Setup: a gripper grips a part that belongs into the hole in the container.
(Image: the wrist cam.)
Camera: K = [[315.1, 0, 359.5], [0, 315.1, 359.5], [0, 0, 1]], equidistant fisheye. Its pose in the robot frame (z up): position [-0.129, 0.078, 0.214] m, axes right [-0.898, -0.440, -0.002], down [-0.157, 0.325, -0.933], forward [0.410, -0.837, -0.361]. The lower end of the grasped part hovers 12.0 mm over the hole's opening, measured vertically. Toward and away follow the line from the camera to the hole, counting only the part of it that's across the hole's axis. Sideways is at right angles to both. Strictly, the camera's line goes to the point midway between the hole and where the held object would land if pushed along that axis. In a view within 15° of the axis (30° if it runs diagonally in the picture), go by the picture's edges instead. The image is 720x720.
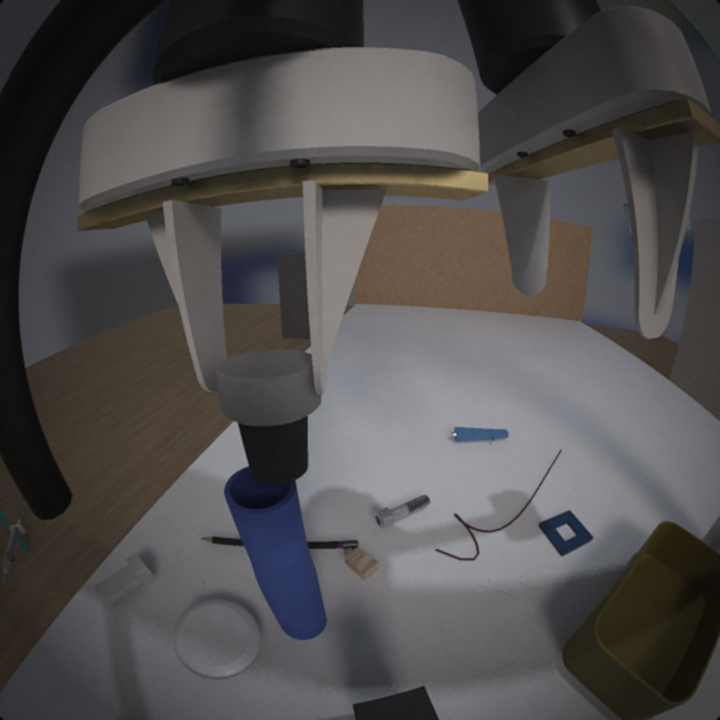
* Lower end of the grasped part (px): [279, 466]
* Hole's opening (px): [259, 486]
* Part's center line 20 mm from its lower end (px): [273, 421]
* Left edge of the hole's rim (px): [229, 491]
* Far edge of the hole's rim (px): [256, 467]
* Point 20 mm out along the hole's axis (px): [250, 449]
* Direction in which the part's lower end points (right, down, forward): [0.00, 0.96, 0.27]
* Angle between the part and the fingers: 5 degrees
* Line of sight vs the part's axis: 56 degrees
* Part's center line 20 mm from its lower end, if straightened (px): [271, 424]
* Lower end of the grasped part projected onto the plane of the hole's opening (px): [283, 487]

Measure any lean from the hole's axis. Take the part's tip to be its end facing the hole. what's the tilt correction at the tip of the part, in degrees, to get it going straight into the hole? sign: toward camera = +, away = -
-5°

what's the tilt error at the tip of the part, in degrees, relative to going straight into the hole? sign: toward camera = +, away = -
+5°

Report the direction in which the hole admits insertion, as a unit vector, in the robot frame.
[0.00, 0.00, -1.00]

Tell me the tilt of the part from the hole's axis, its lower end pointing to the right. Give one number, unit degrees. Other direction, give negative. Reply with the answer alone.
-2

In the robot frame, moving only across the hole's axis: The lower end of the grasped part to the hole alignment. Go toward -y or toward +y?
+y

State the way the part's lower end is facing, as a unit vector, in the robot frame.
[-0.04, 0.08, -1.00]

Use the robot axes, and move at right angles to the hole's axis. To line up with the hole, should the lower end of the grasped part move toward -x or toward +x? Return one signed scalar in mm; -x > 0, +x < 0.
-9.1
